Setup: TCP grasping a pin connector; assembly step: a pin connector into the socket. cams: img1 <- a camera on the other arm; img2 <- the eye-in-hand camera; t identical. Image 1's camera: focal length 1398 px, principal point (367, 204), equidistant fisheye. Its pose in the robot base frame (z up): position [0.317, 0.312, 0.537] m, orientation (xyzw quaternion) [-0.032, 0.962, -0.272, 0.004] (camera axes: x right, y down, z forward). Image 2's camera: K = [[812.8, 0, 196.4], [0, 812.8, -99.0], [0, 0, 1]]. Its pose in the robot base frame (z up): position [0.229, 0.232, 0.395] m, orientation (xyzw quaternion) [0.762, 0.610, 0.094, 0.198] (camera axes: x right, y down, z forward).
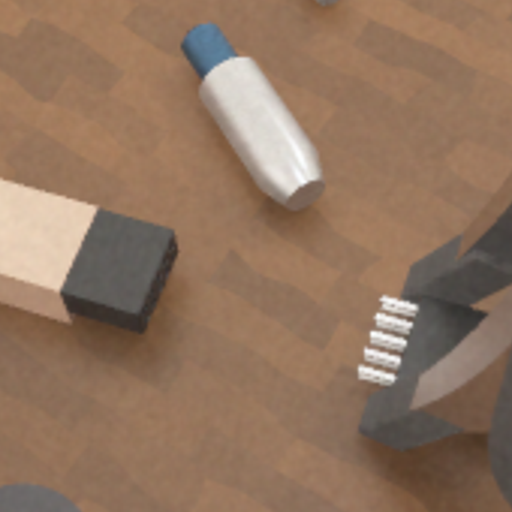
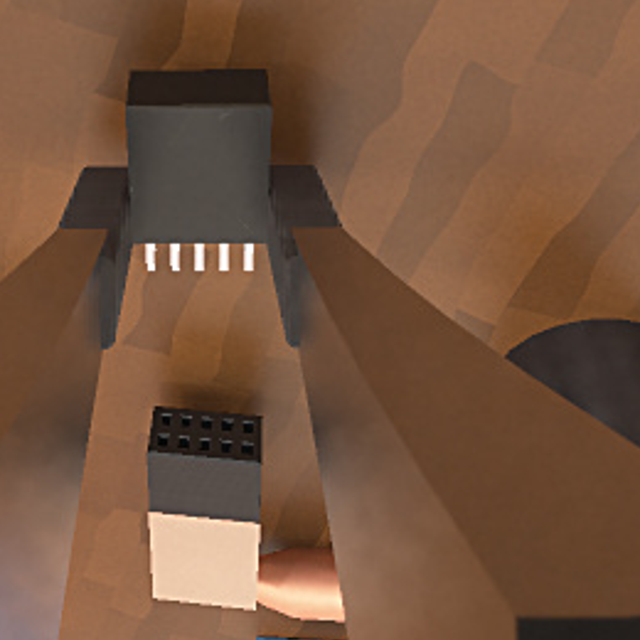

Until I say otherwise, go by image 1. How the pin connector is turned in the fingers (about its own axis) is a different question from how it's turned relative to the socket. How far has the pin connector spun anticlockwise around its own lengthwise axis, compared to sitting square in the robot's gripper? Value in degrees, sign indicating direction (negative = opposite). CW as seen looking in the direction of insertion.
0
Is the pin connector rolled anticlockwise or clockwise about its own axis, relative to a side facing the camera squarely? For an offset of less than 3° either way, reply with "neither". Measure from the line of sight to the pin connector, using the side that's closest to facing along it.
clockwise
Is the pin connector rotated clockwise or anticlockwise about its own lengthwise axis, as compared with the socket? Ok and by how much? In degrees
6° anticlockwise
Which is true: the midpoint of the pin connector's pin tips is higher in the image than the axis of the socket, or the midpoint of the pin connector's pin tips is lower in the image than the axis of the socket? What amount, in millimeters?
0.8 mm higher
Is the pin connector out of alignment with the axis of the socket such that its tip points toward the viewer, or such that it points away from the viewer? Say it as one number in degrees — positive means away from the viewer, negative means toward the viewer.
0
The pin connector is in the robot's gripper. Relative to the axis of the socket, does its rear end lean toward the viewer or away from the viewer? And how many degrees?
0°
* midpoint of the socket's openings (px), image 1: (159, 282)
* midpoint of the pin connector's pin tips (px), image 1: (370, 337)
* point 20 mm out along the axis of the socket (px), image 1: (260, 311)
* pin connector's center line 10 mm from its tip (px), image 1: (423, 352)
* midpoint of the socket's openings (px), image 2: (205, 433)
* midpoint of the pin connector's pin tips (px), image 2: (199, 257)
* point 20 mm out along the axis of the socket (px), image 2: (205, 352)
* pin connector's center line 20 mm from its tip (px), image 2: (198, 150)
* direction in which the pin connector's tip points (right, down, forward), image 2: [0.01, 0.91, 0.42]
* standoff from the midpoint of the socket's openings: 40.9 mm
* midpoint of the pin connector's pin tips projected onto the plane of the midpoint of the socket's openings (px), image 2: (201, 435)
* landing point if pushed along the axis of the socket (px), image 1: (161, 277)
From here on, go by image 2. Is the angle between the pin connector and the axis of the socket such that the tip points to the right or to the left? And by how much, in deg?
0°
